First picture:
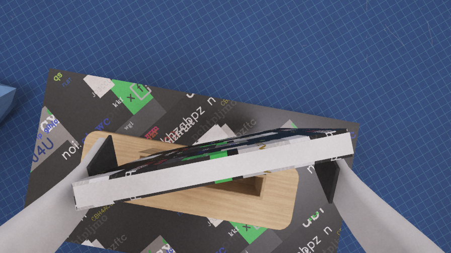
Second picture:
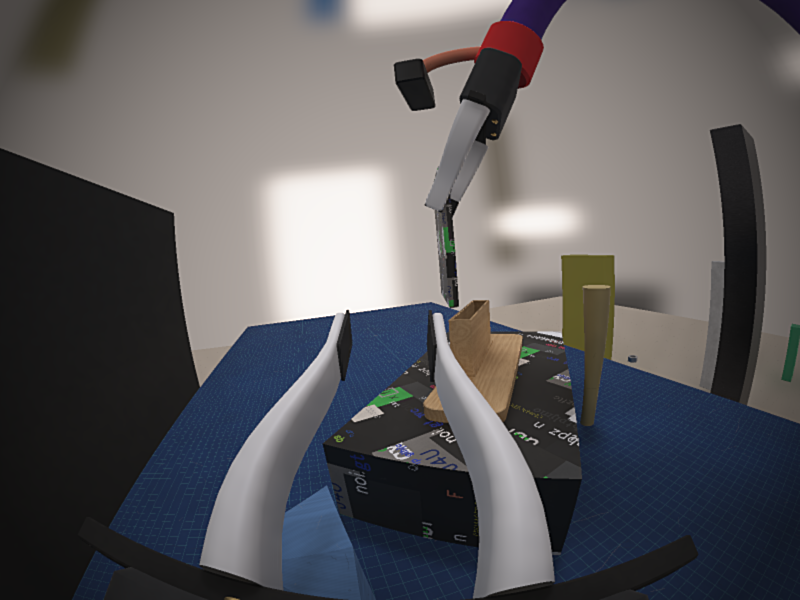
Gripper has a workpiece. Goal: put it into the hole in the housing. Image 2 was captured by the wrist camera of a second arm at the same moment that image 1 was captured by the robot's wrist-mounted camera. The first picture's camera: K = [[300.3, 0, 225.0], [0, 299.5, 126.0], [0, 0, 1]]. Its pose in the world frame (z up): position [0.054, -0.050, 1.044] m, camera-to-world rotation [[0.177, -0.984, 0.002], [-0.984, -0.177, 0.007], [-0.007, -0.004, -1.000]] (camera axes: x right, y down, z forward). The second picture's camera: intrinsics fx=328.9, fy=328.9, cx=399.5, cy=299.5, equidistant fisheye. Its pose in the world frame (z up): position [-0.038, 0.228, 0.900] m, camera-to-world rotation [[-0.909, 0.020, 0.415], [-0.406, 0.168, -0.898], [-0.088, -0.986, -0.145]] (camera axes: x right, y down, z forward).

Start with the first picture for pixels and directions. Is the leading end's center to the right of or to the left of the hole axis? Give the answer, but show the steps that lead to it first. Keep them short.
Leading end at (220, 145), hole at (199, 176)
Gap along the axis ≈ 5.7 mm
Pushed straight in, it lands at (220, 145)
Its miss has a component of 20.9 px to the right
Scale that way ≈ 1.54 px/mm
Offset = 20.9 / 1.54 = 13.6 mm
So: right

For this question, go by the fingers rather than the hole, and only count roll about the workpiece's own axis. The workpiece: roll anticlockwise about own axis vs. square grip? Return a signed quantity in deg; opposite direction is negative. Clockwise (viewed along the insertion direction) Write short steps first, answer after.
Across its leading end, its midline runs from (161, 157) to (279, 134)
Square in the fingers, that would run from (160, 145) to (280, 146)
So it's rolled about 11° anticlockwise
So: +11

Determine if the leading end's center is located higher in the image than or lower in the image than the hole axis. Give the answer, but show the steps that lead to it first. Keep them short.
Leading end at (220, 145), hole at (199, 176)
Gap along the axis ≈ 5.7 mm
Pushed straight in, it lands at (220, 145)
Its miss has a component of 30.8 px toward the top of the picture
Scale that way ≈ 1.53 px/mm
Offset = 30.8 / 1.53 = 20.1 mm
So: higher

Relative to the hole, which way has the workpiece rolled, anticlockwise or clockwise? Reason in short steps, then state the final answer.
Across its leading end, its midline runs from (161, 157) to (279, 134)
Matched to the hole, that would run from (161, 135) to (279, 156)
So it's rolled about 21° anticlockwise
So: anticlockwise
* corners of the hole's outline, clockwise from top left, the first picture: (140, 155), (263, 177), (259, 196), (136, 174)
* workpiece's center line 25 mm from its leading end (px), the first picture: (219, 148)
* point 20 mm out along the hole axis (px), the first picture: (196, 181)
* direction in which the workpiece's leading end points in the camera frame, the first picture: [0.01, 0.00, 1.00]
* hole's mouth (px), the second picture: (471, 308)
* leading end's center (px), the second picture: (449, 300)
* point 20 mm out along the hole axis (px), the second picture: (470, 284)
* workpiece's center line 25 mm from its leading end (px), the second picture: (447, 272)
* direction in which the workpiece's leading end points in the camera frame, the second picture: [0.09, 0.99, 0.14]
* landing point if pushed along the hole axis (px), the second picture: (449, 306)

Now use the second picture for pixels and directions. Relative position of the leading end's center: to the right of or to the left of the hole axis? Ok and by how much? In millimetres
19.1 mm left

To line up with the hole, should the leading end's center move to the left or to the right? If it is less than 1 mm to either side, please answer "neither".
right
